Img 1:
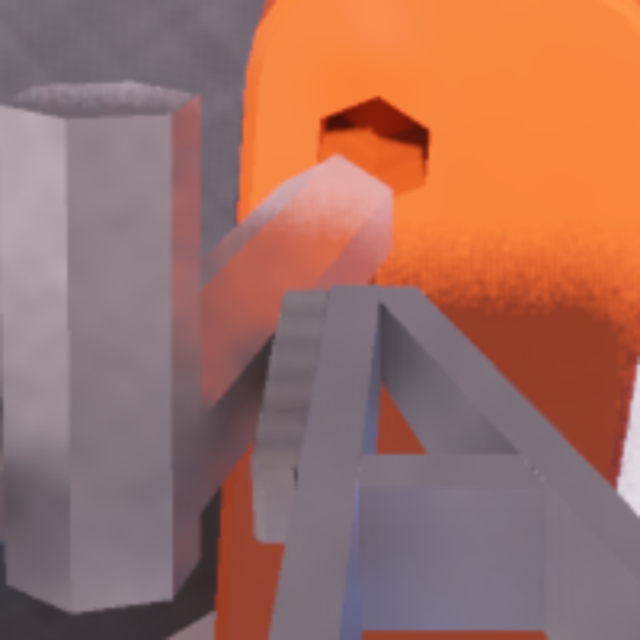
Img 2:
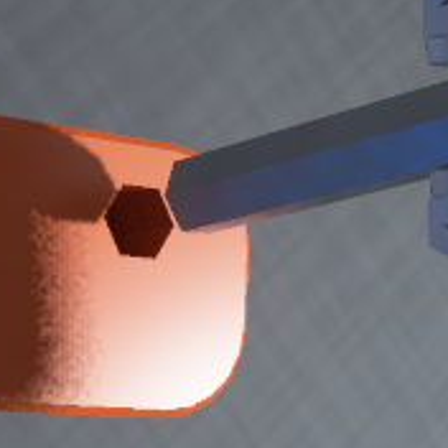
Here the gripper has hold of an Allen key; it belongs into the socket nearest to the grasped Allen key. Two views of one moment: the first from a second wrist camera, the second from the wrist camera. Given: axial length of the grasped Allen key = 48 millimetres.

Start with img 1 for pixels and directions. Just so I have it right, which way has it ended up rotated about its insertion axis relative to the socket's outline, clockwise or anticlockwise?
Anticlockwise

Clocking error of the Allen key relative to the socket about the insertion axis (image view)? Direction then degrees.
CCW 6 deg

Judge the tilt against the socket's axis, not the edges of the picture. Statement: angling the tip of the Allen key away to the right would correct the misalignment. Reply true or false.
false

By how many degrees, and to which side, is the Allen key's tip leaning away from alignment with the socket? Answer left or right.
9 degrees, right

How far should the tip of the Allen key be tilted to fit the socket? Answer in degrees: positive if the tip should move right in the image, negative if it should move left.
-9°

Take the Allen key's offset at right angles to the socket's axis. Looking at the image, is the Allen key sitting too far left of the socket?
Yes

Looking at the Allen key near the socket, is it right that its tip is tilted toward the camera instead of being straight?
No

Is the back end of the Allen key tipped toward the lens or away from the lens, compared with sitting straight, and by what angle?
Toward the lens, 15°

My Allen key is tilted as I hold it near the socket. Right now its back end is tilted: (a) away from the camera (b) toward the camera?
b
